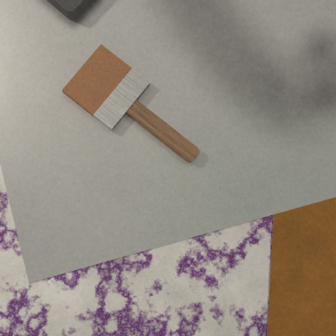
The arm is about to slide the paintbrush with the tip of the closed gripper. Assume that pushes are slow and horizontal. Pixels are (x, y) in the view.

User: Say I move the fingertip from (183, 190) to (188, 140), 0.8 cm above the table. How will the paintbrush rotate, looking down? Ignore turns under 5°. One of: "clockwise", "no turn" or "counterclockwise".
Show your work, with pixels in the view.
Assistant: In the view, it goes mostly up.
The center of mass is at (124, 101).
The push's line passes right of the center of mass.
Pushing up, right of the center of mass, turns it counterclockwise.
Answer: counterclockwise
